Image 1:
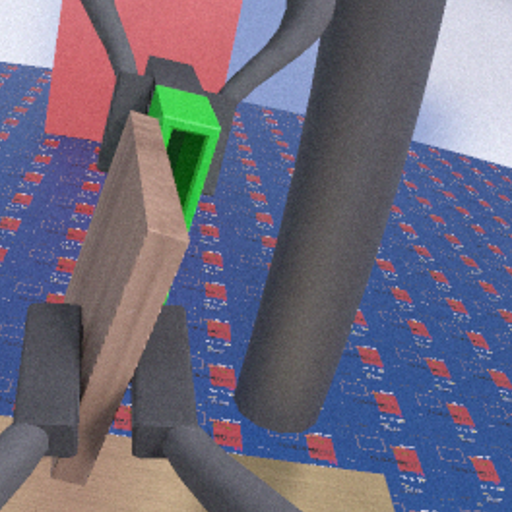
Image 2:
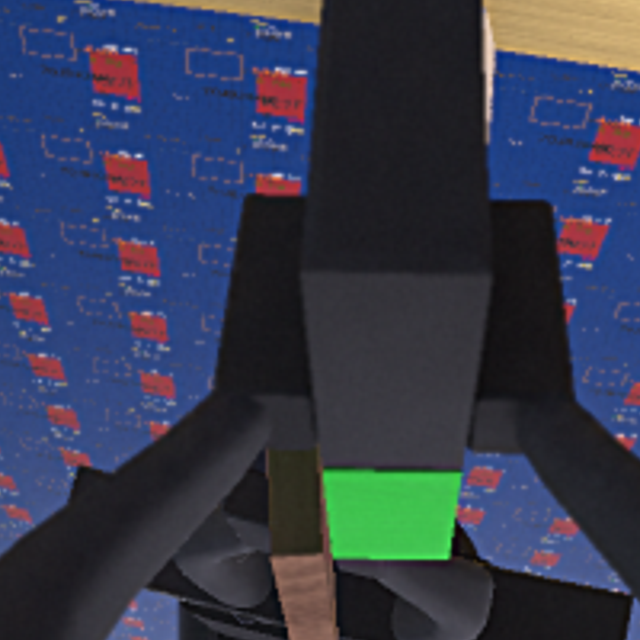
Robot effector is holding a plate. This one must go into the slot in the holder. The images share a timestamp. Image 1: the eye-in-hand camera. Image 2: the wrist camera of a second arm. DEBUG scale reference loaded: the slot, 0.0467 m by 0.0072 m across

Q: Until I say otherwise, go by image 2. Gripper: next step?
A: Tilt the plate's tail end 2 degrees away from the viewer, pivoting on its leading end. Twist it 5 degrees anticlockwise, as seen from its tail end. Move the plate 12.5 mm to the right and 1.8 mm away from the viewer. Then push it straight in.
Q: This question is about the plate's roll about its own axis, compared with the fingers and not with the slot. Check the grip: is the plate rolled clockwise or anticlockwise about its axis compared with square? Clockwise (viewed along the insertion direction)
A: Clockwise
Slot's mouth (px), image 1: (160,231)
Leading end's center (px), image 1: (108,211)
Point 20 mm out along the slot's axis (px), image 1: (166,275)
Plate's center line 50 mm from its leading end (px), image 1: (111,334)
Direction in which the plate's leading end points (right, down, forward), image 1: [-0.02, -0.52, 0.85]
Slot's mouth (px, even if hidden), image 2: (394,348)
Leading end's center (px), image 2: (289,374)
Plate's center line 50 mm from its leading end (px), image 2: (311,532)
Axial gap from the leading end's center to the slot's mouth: 1.8 mm
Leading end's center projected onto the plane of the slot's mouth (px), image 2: (288,368)
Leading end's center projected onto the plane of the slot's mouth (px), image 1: (108,207)
